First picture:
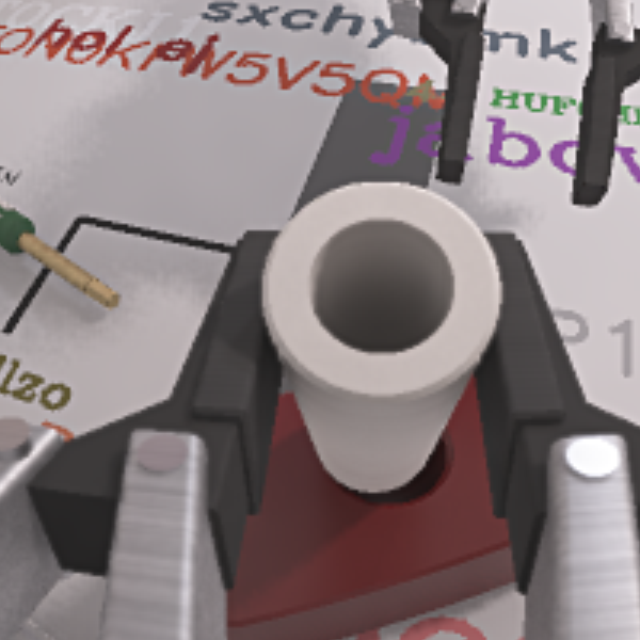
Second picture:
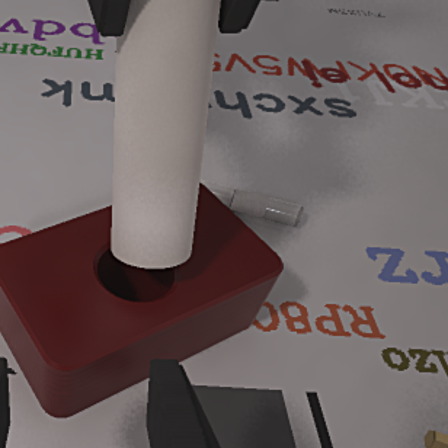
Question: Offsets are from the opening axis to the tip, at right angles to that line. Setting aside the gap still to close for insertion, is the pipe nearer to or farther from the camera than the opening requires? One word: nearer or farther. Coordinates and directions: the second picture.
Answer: farther

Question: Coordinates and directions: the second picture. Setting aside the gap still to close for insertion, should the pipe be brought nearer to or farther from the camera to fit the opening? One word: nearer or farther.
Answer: nearer

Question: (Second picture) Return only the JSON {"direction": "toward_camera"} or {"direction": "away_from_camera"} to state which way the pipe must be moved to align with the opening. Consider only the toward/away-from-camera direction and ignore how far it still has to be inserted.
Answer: {"direction": "toward_camera"}

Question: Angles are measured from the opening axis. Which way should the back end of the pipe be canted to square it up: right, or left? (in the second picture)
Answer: It should be canted right.

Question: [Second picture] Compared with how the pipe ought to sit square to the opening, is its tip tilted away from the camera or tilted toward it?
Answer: Toward it

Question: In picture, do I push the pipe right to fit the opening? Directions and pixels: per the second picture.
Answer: No

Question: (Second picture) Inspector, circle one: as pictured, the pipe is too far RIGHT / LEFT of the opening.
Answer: Right
